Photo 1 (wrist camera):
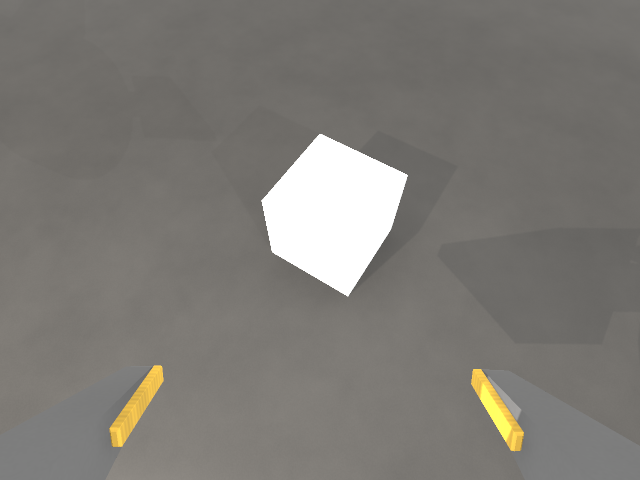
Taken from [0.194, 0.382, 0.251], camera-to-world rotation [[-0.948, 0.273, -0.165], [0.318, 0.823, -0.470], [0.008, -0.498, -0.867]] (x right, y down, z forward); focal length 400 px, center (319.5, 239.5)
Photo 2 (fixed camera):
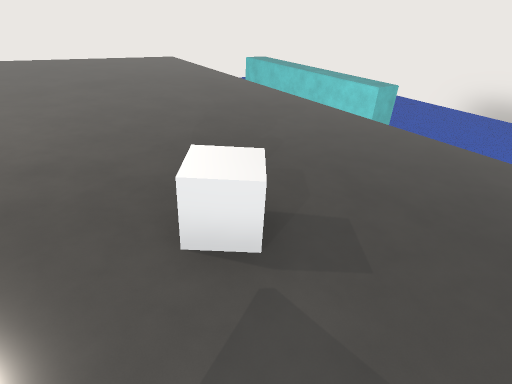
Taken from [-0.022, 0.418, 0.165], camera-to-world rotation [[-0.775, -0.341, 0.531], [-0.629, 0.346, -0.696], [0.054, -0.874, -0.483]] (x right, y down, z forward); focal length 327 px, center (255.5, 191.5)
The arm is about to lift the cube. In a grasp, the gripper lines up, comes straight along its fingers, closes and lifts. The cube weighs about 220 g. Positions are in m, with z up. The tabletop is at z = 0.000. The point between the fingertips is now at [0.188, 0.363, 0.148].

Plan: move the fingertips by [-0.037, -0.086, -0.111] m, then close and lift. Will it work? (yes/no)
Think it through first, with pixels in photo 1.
Open fingertips: [266, 251] and [392, 253]
Their height above the table: 0.037 m
Way in: clear.
The fingers overlap it by 0.020 m from their tips.
They meet a corner or a slope.
That's too steep for friction to hold.
Answer: no
